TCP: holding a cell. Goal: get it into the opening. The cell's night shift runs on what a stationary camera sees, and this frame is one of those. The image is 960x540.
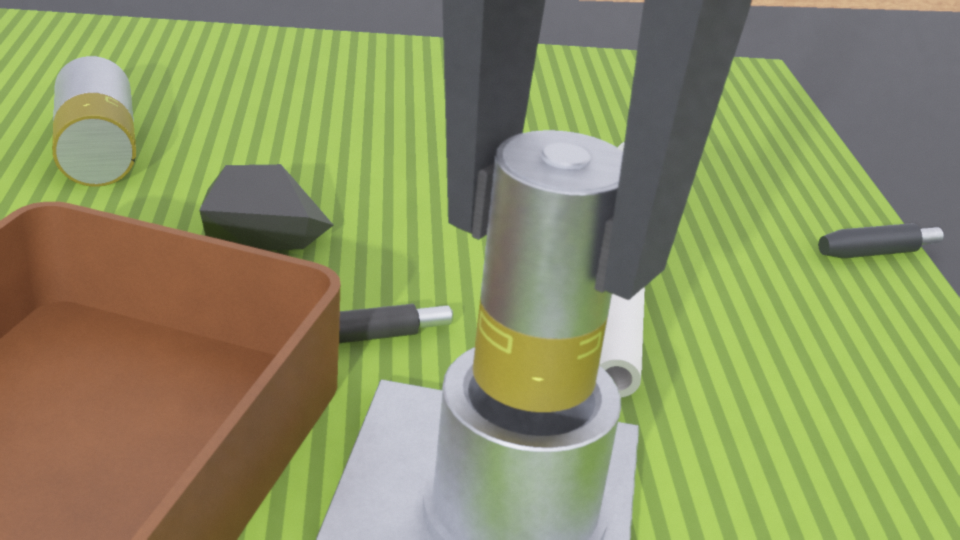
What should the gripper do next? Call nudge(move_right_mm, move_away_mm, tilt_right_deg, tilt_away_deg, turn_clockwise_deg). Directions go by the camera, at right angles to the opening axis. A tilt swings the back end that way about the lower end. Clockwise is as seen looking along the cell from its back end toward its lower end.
nudge(0.1, -0.1, 0, 0, 0)
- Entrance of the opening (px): (532, 390)
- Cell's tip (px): (534, 373)
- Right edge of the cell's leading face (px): (595, 383)
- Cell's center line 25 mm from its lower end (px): (548, 272)
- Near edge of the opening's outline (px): (526, 430)
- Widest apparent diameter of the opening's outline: 128 px
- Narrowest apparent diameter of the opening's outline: 78 px
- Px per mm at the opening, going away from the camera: 2.9
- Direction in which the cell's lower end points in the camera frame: [-0.09, 0.85, 0.52]
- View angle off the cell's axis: 53.4 deg
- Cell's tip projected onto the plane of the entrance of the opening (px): (531, 389)
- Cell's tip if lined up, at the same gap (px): (534, 374)
